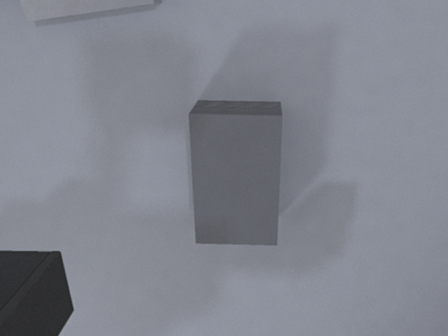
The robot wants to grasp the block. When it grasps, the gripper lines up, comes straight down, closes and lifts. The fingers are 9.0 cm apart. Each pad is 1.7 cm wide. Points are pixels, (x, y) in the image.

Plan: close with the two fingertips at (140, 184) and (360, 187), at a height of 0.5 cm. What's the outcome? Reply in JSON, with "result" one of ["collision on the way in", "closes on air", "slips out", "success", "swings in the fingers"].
{"result": "success"}
